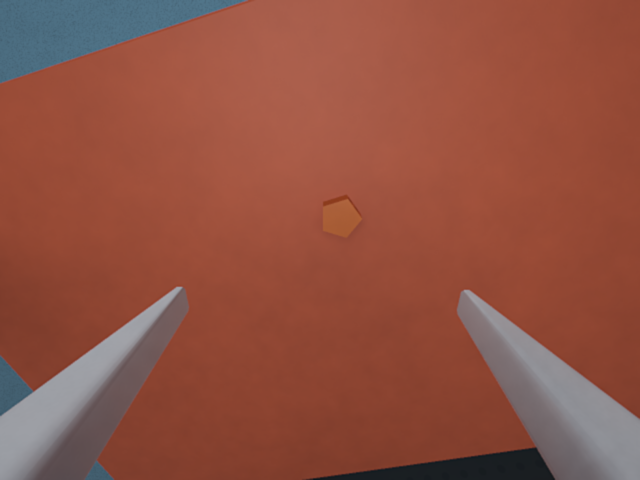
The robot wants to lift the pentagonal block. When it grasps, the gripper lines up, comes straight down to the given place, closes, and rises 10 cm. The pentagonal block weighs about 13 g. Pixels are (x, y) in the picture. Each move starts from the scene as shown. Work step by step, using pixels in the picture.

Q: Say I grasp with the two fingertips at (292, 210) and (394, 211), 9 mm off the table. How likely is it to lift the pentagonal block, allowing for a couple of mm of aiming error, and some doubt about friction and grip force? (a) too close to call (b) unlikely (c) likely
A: Way in: clear.
The fingers overlap it by 6 mm from their tips.
Width at the pads: 35 mm
Once gripped, the pads press on it about 20° from head-on.
Weight: about 13 g
Center of mass: (340, 216), 6 mm horizontally from the middle of where it's gripped
The pads can hold that.
Answer: c

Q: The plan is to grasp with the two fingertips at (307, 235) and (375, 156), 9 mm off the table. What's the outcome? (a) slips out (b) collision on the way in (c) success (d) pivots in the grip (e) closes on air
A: Way in: clear.
The fingers overlap it by 6 mm from their tips.
They meet a corner or a slope.
That's too steep for friction to hold.
Answer: a

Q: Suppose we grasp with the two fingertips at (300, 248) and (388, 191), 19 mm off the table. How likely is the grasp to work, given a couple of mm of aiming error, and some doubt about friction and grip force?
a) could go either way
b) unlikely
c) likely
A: Way in: clear.
Between the pads: nothing. They close 4 mm short of it.
Answer: b
